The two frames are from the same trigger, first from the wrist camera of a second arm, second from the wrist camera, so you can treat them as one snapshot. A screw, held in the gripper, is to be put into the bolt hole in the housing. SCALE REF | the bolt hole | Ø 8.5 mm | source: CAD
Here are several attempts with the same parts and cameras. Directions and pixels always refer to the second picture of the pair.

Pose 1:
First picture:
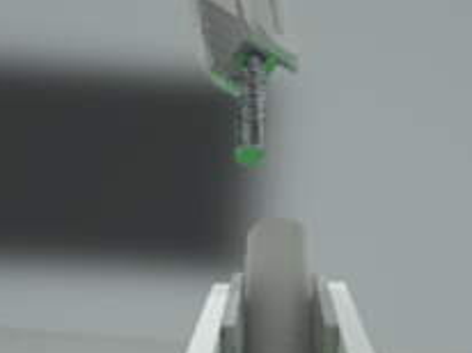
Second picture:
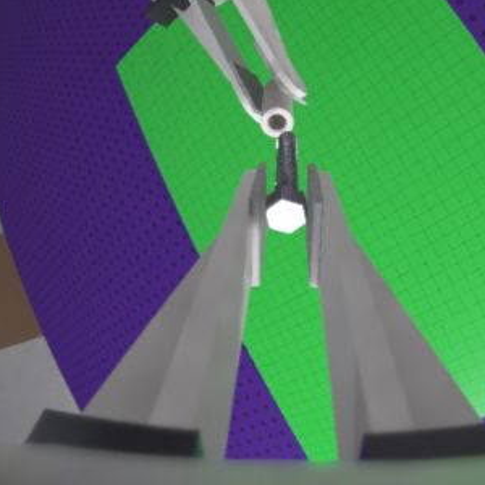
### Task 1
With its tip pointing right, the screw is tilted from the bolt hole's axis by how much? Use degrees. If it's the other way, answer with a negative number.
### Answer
1

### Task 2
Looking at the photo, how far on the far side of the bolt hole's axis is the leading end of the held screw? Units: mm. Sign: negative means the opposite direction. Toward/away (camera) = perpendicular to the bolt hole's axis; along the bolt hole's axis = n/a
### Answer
-6

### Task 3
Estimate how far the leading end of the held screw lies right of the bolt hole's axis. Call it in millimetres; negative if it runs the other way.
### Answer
5
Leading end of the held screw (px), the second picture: x=287, y=139
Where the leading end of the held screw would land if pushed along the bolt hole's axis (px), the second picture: x=287, y=110

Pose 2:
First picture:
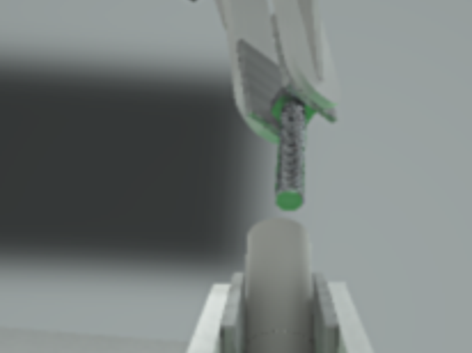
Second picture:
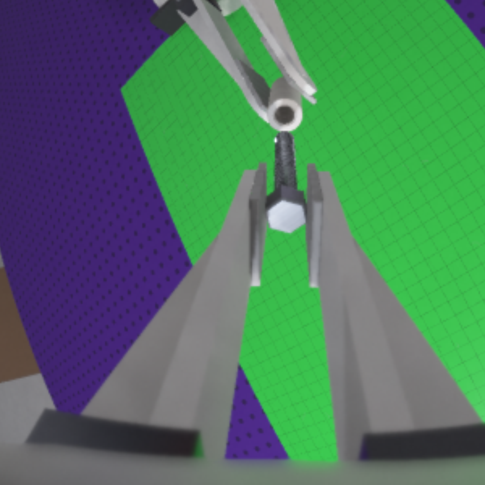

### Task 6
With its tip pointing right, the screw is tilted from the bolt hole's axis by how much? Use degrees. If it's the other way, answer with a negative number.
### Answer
-2

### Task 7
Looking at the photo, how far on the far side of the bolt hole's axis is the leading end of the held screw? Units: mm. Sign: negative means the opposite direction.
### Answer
5

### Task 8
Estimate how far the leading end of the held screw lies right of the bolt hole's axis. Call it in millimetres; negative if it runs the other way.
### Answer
0
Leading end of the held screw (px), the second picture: x=284, y=139
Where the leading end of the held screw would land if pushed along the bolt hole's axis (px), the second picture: x=285, y=125

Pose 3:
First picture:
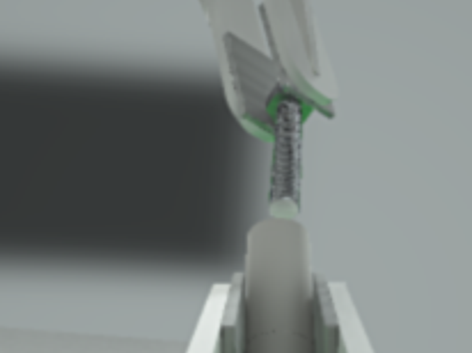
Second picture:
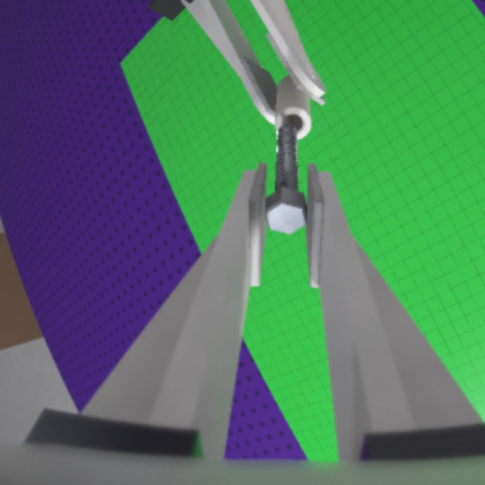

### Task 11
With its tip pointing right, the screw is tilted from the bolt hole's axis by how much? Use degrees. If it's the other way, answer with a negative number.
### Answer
0

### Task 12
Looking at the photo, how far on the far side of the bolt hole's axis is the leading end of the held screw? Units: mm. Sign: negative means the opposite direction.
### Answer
0

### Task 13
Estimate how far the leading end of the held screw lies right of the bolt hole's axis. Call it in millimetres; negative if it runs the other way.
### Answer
-2
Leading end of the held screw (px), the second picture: x=287, y=132
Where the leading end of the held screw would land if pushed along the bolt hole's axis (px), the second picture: x=287, y=123

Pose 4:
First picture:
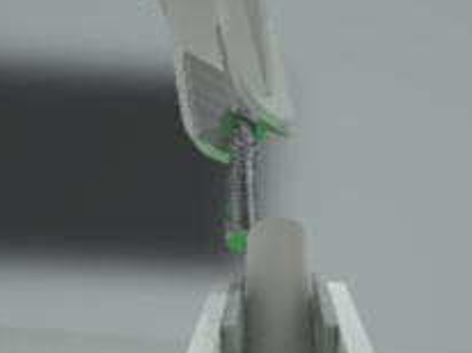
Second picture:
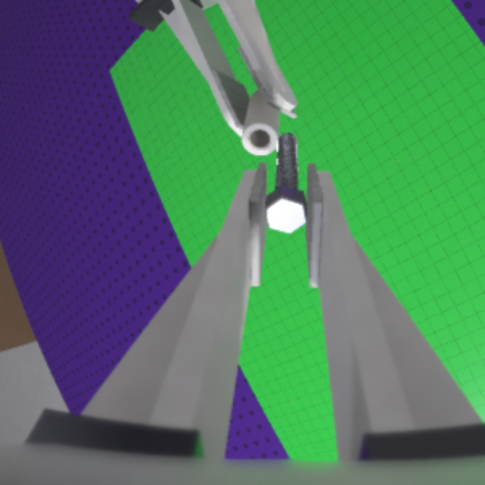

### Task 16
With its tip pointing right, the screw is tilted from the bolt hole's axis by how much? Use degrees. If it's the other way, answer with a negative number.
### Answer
0

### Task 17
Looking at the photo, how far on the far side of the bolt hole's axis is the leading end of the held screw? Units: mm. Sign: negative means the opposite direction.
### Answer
-3

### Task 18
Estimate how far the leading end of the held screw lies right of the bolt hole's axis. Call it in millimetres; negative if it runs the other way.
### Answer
11
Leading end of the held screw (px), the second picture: x=287, y=140
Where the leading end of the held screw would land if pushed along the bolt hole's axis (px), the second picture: x=287, y=136

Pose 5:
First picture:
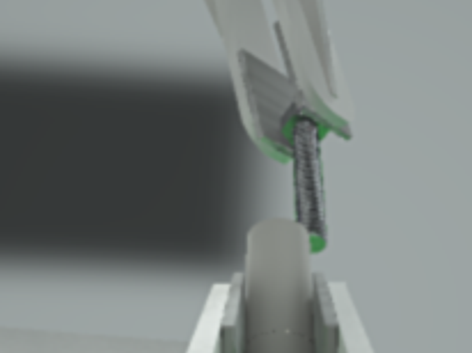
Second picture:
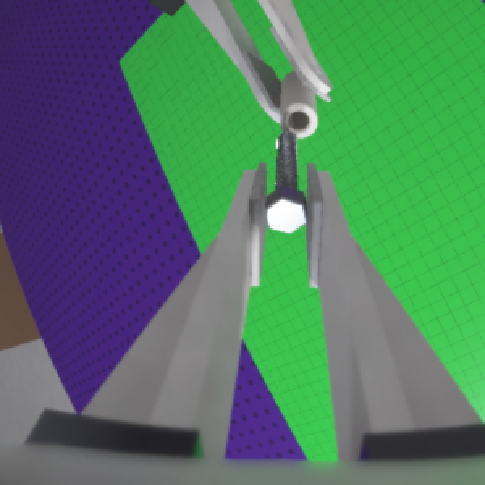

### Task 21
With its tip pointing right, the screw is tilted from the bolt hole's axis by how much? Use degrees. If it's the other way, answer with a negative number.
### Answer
0

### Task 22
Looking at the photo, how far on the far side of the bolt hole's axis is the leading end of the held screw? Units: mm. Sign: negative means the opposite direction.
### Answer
8

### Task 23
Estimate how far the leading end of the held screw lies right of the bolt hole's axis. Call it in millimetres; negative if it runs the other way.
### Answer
-4
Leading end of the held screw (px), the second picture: x=287, y=139
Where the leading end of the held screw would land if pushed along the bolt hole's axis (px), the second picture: x=287, y=138

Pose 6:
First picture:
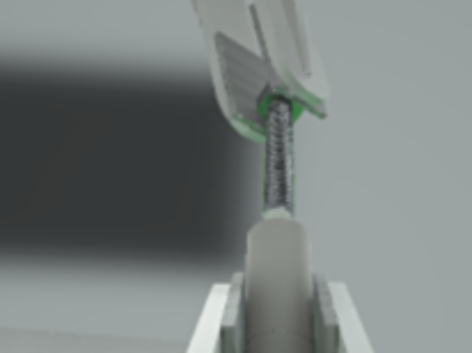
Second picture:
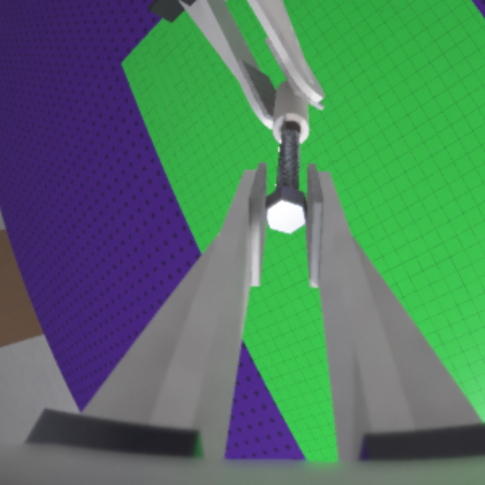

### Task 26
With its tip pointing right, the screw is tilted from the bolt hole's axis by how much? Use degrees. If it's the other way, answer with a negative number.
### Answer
1

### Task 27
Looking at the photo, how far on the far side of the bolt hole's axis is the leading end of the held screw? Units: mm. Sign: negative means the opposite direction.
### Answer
0

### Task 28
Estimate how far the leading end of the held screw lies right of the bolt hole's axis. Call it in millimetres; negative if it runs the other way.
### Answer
0
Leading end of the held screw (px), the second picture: x=290, y=137
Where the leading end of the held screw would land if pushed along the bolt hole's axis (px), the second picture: x=290, y=130
